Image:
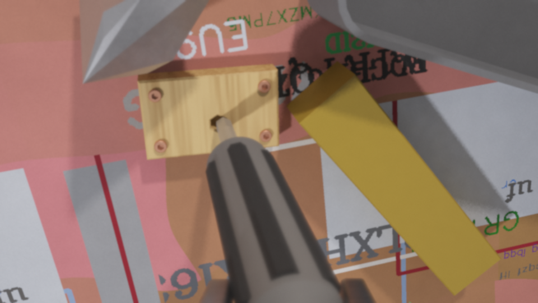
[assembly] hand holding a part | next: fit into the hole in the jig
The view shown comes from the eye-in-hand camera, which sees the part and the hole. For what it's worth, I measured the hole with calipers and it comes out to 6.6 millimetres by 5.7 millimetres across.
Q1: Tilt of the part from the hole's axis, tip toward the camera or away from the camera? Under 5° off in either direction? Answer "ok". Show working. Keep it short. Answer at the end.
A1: Tip at (223, 124)
50 mm back along its center line: (244, 183)
If it were straight, that would be at (244, 183)
The difference has a component of 0.0 px away from the camera
At about 3.05 px/mm, that's 0.0 / 3.05 = 0.0 mm
Its tail end leans asin(0.0 / 50) = 0° that way
So: ok

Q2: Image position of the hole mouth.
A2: (218, 123)

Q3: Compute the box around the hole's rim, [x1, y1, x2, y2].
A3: [210, 115, 226, 131]

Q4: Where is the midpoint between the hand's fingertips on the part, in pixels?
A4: (286, 288)

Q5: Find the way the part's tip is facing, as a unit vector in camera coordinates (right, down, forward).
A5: [-0.20, -0.38, 0.91]

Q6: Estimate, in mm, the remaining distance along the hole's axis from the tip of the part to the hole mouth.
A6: 1.4 mm

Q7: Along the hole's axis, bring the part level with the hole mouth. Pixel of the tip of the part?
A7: (223, 123)
